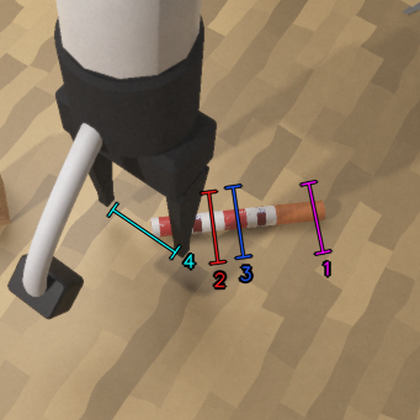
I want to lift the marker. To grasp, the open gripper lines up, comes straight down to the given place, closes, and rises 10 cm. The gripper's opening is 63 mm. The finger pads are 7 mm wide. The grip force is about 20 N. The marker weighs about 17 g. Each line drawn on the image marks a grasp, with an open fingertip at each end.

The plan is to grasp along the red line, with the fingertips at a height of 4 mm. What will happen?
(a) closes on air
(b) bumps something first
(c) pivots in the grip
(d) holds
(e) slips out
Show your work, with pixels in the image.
Open fingertips: (208, 192) and (217, 262)
Way in: clear.
The fingers overlap it by 12 mm from their tips.
Width at the pads: 15 mm
Once gripped, the pads press on it head-on.
Weight: about 17 g
Center of mass: (238, 218), 20 mm horizontally from the middle of where it's gripped
The pads can hold that.
Answer: d
